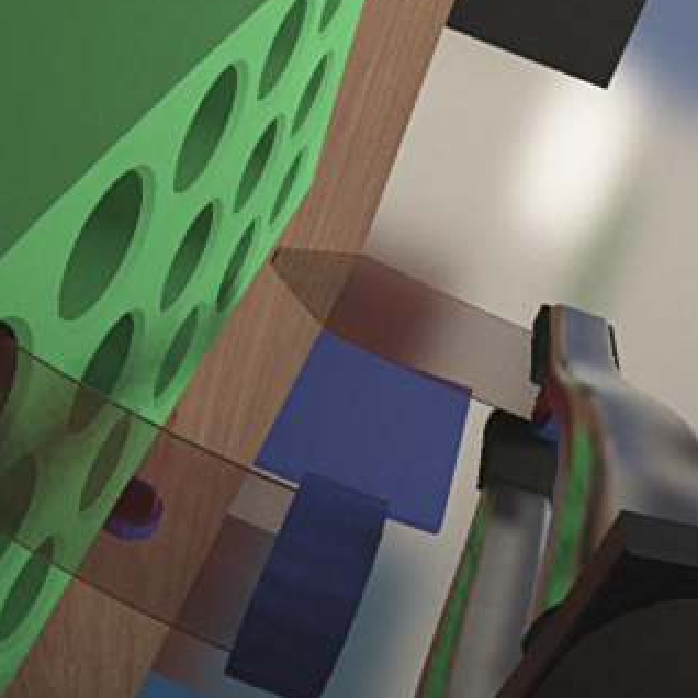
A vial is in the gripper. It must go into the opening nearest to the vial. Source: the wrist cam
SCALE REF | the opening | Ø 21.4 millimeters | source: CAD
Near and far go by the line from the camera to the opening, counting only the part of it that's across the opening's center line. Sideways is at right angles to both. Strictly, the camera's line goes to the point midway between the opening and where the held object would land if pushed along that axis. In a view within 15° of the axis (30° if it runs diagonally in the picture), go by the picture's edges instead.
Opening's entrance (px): (240, 263)
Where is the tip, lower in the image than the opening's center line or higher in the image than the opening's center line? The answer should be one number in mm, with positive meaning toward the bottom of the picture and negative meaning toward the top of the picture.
-5
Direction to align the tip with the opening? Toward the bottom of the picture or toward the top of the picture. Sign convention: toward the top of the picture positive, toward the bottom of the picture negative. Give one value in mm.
-5
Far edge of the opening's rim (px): (248, 267)
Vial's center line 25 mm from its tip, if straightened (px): (384, 302)
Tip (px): (274, 255)
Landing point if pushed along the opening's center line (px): (244, 241)
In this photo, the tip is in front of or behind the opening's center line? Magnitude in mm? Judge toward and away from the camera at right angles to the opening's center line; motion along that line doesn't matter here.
Hard to tell from this view: somewhere between 9 mm in front and 2 mm behind. I'd look again from closer, or from another side.
